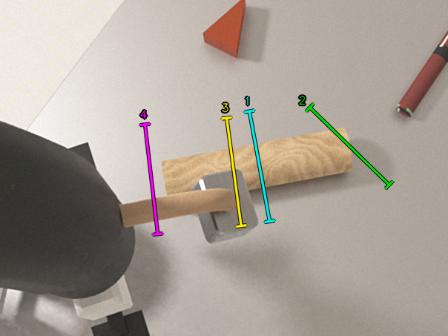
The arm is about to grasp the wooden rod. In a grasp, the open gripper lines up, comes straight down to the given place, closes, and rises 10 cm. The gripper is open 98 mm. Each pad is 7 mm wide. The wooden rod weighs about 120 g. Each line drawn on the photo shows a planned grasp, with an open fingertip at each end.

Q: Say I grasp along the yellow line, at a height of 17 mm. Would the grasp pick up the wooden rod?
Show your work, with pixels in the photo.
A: Open fingertips: (226, 118) and (241, 225)
Way in: clear.
The fingers overlap it by 22 mm from their tips.
Width at the pads: 38 mm
Once gripped, the pads press on it head-on.
Weight: about 120 g
Center of mass: (256, 166), 21 mm horizontally from the middle of where it's gripped
The pads can hold that.
Answer: Yes.
